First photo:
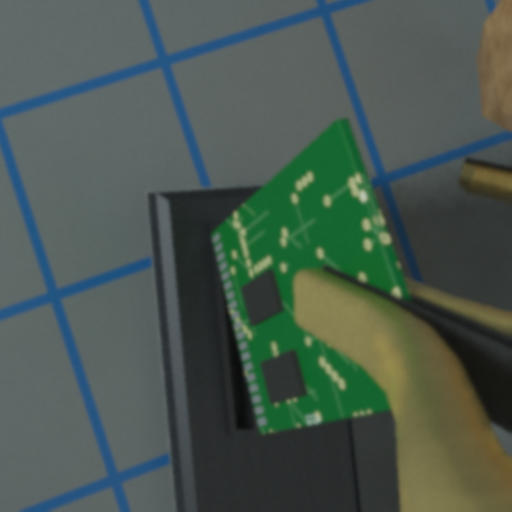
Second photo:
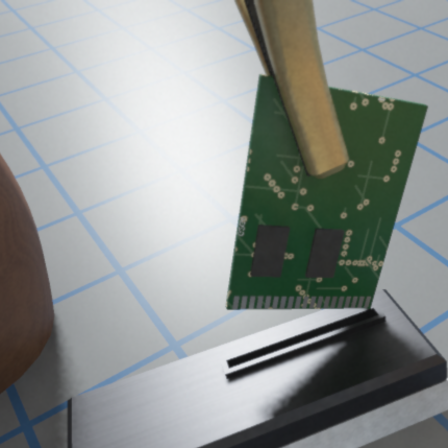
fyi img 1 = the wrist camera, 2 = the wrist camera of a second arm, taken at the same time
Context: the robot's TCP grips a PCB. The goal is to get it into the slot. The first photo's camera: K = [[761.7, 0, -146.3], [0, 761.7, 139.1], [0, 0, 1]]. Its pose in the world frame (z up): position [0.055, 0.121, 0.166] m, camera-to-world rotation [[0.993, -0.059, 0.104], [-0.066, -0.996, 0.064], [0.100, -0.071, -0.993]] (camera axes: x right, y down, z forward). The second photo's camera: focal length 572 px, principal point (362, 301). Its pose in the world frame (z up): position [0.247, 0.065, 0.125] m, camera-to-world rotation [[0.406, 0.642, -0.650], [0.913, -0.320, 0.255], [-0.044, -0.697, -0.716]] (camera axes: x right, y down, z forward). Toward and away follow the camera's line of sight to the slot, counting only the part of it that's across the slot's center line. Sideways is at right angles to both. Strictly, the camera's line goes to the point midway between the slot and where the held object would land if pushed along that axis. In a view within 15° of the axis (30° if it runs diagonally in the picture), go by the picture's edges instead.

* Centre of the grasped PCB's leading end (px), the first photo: (238, 328)
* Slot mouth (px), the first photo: (235, 328)
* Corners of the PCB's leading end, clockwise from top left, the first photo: (210, 234), (218, 234), (268, 432), (260, 433)
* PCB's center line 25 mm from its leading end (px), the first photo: (292, 299)
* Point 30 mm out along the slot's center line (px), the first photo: (310, 361)
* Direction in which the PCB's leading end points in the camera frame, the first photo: [0.08, 0.42, 0.90]
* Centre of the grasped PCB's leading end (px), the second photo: (302, 308)
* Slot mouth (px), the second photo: (304, 336)
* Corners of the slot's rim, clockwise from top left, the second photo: (225, 360), (373, 307), (379, 314), (228, 369)
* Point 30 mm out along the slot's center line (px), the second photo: (282, 238)
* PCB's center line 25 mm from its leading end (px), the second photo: (321, 219)
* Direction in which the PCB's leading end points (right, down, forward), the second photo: [-0.24, 0.85, 0.46]
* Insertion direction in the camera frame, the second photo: [0.11, 0.80, 0.59]
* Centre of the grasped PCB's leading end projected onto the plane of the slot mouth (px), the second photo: (306, 329)
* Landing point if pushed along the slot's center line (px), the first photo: (223, 321)
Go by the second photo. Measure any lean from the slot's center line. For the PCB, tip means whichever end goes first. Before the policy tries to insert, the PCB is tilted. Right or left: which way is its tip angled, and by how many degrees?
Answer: Left, 21 degrees
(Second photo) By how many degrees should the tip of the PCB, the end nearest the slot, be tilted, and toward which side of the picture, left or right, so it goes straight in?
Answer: 21° to the right
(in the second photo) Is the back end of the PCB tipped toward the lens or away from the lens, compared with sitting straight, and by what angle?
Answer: Away from the lens, 4°
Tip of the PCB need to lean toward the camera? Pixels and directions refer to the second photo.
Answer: No
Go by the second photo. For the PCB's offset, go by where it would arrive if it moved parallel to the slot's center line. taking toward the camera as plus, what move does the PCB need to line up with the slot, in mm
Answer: +3 mm
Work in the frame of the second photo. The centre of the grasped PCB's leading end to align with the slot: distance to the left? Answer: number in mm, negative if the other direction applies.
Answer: 1
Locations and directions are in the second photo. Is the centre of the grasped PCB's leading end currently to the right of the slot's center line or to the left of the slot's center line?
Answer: Right
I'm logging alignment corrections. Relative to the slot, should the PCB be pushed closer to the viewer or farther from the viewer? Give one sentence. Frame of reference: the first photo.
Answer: It should be pushed farther from the viewer.
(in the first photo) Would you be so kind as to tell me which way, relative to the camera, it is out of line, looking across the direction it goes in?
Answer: Toward the camera
